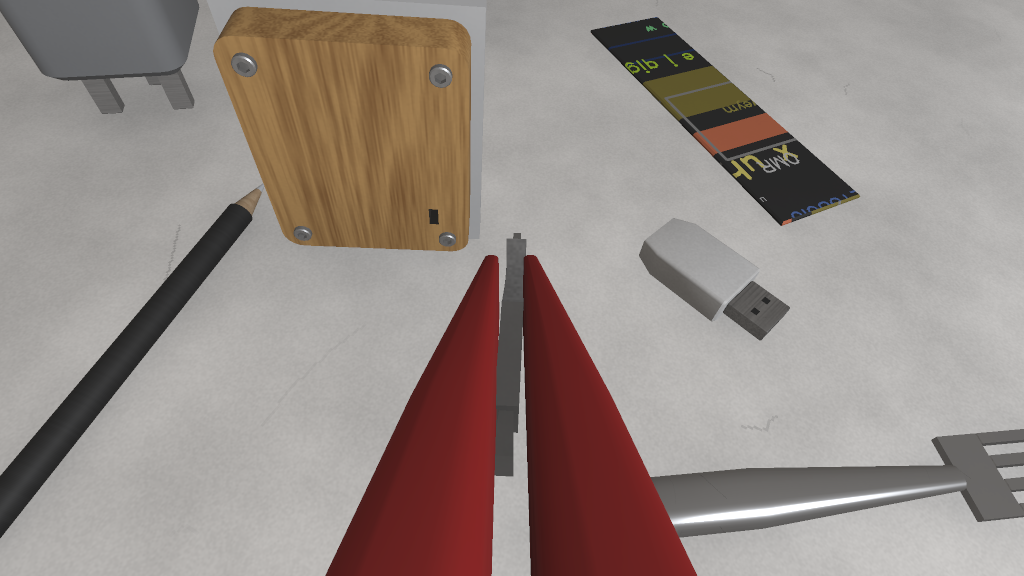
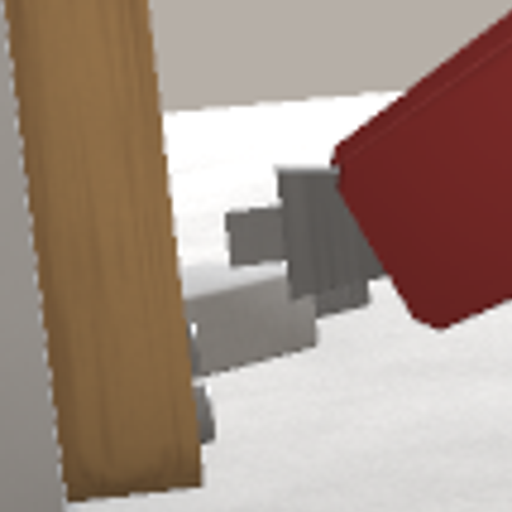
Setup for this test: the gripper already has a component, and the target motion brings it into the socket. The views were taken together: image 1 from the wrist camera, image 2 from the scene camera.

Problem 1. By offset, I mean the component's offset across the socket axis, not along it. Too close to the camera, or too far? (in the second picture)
Too far.
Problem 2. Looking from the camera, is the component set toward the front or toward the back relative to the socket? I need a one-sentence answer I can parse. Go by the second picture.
It is set toward the back.
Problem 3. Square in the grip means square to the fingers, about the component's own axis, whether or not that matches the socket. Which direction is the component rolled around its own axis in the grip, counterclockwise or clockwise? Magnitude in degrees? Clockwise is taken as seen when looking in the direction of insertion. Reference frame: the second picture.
0.0 deg
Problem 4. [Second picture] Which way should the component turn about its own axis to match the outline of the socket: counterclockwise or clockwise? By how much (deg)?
3.6 deg clockwise
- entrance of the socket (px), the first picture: (433,216)
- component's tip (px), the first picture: (517,239)
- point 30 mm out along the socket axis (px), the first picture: (422,315)
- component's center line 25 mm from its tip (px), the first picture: (512,322)
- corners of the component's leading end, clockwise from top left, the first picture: (513,232), (521,232), (520,246), (513,245)
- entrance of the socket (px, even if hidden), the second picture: (172,264)
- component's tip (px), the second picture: (227,240)
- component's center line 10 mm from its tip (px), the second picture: (334,226)
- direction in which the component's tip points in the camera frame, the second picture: [-0.98, 0.11, 0.14]
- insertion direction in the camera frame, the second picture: [-0.99, 0.12, 0.09]
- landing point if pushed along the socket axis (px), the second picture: (166,247)
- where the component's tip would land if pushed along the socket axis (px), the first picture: (517,222)
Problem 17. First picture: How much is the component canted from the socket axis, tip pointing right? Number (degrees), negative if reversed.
3.0
